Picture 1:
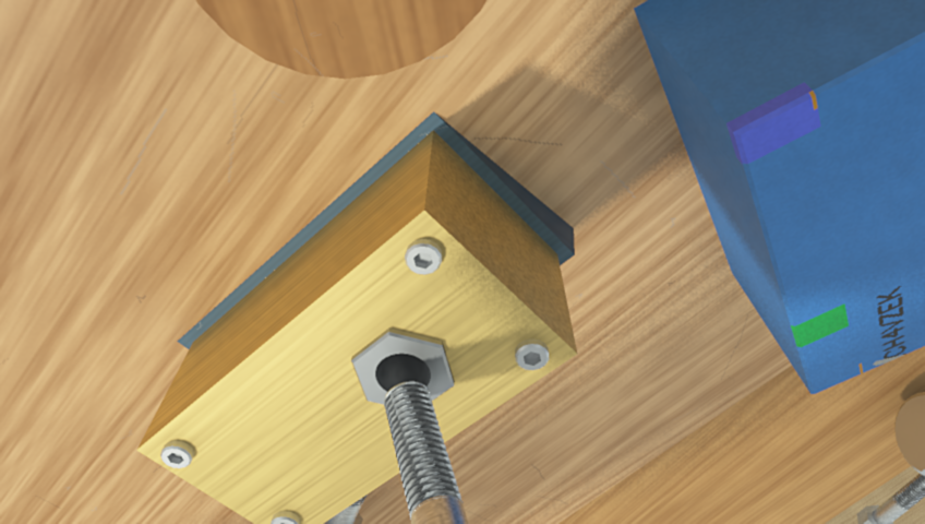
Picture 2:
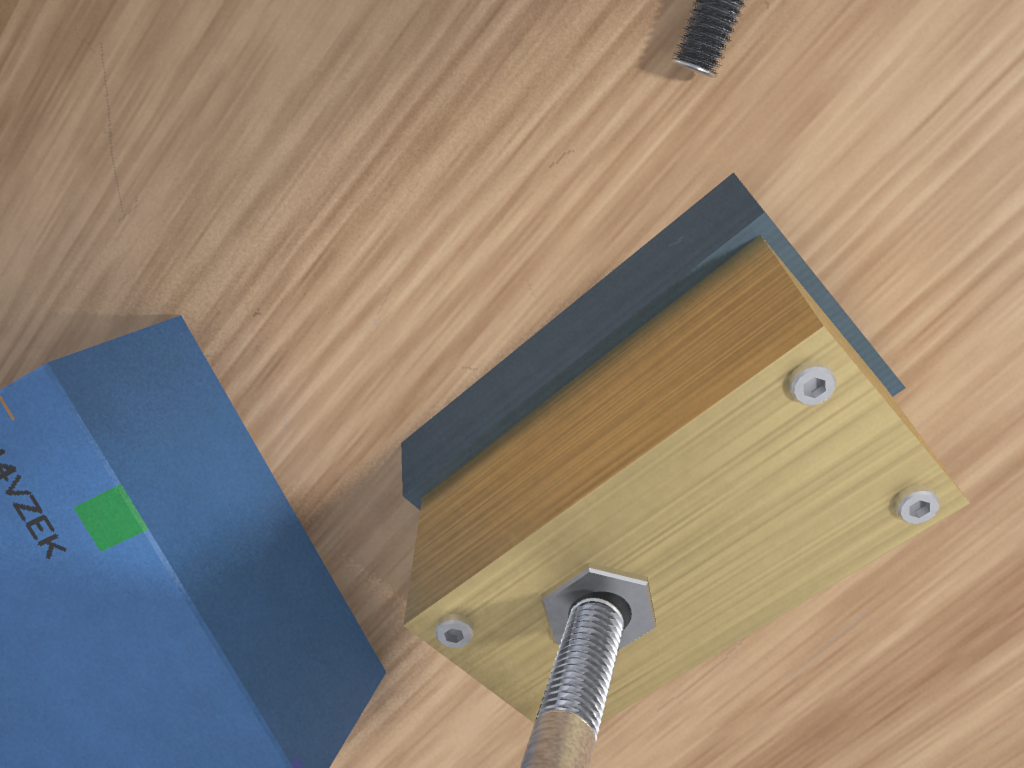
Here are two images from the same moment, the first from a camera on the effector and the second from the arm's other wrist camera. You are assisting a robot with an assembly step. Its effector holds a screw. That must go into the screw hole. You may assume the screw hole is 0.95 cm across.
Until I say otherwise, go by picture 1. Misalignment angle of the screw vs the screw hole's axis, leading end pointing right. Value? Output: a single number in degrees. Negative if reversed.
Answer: -16
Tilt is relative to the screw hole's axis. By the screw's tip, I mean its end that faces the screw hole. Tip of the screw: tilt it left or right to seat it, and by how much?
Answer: Right by 16°
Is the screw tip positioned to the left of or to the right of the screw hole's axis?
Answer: right
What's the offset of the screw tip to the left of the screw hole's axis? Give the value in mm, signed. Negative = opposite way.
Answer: -1.0
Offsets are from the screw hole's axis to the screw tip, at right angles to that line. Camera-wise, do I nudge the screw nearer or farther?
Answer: nearer
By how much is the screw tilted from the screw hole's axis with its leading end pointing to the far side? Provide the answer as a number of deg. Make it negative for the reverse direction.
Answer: -4
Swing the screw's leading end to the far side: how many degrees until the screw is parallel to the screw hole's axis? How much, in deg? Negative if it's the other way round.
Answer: 4
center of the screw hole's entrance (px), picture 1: (403, 375)
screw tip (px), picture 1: (406, 397)
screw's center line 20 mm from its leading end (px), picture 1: (433, 498)
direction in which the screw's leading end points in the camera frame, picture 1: [-0.26, -0.58, 0.77]
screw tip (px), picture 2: (597, 619)
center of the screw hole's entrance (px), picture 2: (599, 615)
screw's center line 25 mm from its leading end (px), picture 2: (559, 750)
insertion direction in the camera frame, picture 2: [0.00, -0.50, 0.87]
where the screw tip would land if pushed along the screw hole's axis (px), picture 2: (595, 604)
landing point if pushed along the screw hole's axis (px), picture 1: (407, 384)
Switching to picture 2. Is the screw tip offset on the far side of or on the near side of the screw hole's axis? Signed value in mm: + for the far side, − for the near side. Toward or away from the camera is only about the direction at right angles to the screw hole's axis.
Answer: -2.3
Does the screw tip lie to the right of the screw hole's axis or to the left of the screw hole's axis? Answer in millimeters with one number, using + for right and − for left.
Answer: -0.4
